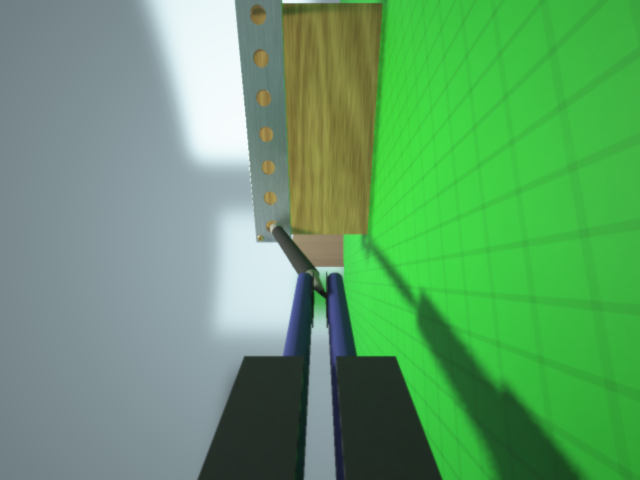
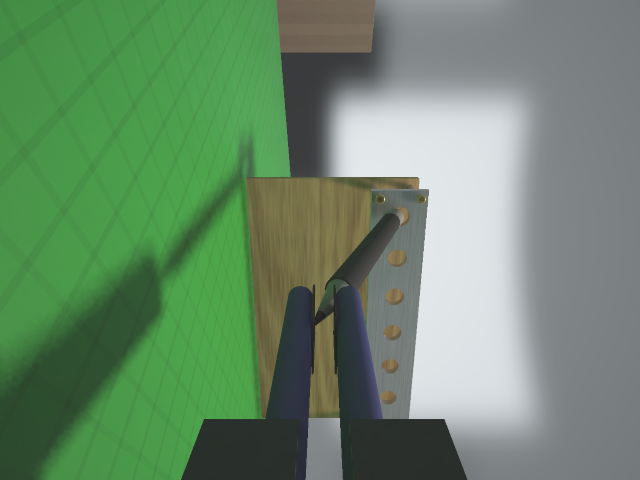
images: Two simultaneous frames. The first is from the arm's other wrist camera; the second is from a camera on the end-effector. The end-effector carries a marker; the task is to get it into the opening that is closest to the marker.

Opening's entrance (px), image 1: [272, 226]
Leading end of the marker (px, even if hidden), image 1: [275, 228]
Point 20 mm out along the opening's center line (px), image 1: [268, 232]
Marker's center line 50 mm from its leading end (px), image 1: [286, 243]
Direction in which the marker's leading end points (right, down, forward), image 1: [-0.36, -0.31, 0.88]
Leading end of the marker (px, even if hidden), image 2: [394, 216]
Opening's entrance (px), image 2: [399, 216]
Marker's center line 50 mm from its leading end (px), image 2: [377, 240]
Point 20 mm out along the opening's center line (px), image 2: [406, 226]
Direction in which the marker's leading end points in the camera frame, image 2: [0.36, -0.30, 0.89]
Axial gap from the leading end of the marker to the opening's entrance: 3.0 mm
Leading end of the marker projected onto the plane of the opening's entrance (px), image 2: [394, 215]
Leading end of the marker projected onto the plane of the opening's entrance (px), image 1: [275, 227]

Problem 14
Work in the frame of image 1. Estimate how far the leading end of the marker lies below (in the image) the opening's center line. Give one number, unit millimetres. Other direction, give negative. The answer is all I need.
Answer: 0.9

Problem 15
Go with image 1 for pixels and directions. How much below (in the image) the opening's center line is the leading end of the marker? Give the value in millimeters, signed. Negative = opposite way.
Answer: 0.9

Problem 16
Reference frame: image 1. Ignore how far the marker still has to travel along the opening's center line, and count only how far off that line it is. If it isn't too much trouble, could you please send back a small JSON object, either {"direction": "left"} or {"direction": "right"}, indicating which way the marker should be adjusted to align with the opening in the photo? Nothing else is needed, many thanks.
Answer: {"direction": "left"}

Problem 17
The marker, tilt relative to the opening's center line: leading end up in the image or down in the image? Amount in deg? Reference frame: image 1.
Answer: 0 deg

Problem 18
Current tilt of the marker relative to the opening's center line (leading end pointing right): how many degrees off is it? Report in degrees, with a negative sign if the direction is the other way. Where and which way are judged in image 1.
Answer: -21

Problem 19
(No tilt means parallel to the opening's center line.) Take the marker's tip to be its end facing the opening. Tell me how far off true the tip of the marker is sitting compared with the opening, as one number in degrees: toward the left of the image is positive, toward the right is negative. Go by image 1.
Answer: 21°

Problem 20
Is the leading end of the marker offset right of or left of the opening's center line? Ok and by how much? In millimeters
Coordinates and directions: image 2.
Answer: Left, 3.9 mm

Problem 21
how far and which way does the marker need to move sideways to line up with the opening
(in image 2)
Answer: 3.9 mm right
